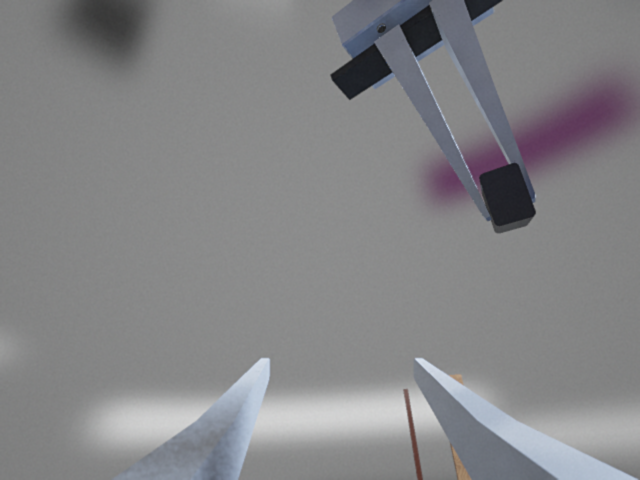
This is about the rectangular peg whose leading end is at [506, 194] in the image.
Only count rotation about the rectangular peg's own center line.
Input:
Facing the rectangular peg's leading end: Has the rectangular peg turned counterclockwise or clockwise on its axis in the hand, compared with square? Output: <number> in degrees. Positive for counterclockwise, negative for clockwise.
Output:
-6
